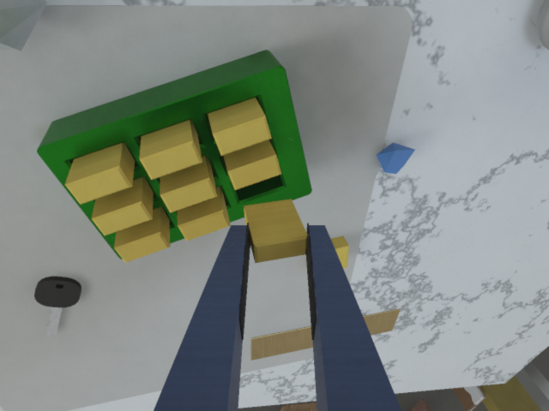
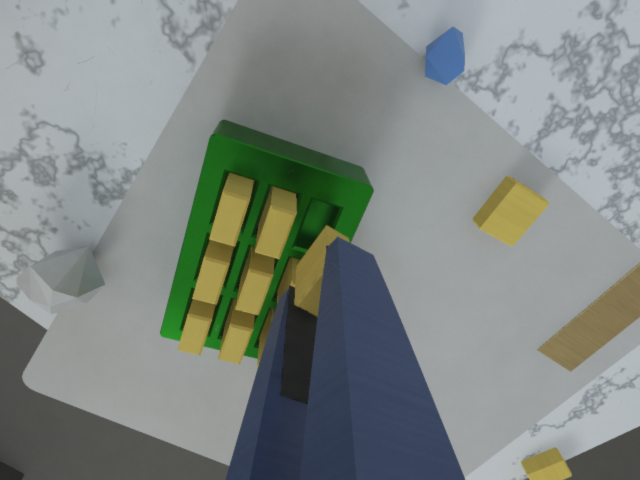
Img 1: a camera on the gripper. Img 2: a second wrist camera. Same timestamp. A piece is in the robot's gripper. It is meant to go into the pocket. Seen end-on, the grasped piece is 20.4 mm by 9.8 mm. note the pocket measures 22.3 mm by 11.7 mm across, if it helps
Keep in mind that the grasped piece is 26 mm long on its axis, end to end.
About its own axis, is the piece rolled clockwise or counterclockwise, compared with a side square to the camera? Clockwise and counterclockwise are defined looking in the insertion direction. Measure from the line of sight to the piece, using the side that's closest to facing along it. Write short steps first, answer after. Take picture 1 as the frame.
Across its leading end, its midline runs from (246, 213) to (288, 207)
Square to the camera, that would run from (247, 217) to (288, 203)
So it's rolled about 13° clockwise
Answer: Clockwise
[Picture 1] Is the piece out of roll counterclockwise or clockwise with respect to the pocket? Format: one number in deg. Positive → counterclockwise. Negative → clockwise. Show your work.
Across its leading end, its midline runs from (246, 213) to (288, 207)
Matched to the pocket, that would run from (247, 217) to (288, 203)
So it's rolled about 13° clockwise
Answer: -13
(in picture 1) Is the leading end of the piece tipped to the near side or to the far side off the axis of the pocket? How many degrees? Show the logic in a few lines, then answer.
If it were straight, the piece would be seen about 40° from end-on
It's seen about 38° from end-on
Its back end leans 40 - 38 = 2° to the near side, so its leading end points to the far side
Answer: 2 degrees to the far side
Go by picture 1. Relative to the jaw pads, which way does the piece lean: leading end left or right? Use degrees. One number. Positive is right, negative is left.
-13
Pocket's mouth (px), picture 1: (258, 185)
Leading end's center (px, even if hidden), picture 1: (267, 210)
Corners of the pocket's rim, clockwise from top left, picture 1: (232, 183), (278, 167), (284, 187), (239, 202)
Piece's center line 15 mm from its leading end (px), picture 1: (275, 232)
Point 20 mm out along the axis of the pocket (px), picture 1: (268, 211)
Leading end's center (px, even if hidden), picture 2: (322, 251)
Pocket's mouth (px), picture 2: (317, 228)
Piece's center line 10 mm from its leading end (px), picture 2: (322, 265)
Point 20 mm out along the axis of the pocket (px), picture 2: (320, 252)
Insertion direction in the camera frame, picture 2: [-0.06, -0.47, 0.88]
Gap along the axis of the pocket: 18.2 mm
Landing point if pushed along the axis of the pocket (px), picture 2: (319, 229)
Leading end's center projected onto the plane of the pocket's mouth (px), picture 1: (258, 187)
